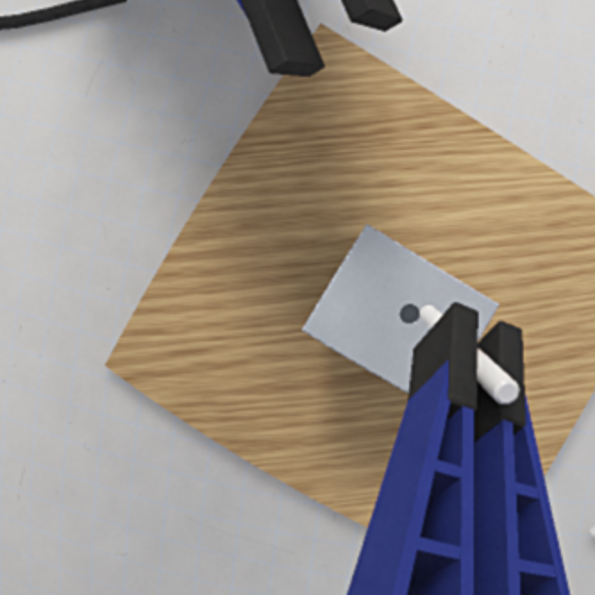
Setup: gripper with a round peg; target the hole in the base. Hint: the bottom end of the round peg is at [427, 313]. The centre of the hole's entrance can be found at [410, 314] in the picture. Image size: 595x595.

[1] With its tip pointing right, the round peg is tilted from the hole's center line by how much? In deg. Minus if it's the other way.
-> -7
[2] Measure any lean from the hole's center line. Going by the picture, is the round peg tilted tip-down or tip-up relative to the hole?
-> tip-up
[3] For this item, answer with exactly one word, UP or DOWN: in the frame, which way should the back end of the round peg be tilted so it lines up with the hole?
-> UP
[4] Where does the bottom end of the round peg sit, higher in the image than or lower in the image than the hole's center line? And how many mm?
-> 0.6 mm higher
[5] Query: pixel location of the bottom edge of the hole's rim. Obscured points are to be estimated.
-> [410, 324]
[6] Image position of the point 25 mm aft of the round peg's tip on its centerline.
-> [451, 338]
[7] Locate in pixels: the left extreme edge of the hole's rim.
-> [399, 314]
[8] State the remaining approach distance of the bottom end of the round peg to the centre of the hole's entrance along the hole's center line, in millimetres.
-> Hard to tell from nearly end-on: roughly 0 to 17 mm. A look from the side would help.
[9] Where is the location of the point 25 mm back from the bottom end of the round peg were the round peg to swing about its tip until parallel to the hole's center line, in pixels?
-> [439, 319]
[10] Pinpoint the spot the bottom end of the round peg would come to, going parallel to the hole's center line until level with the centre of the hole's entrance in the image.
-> [424, 312]
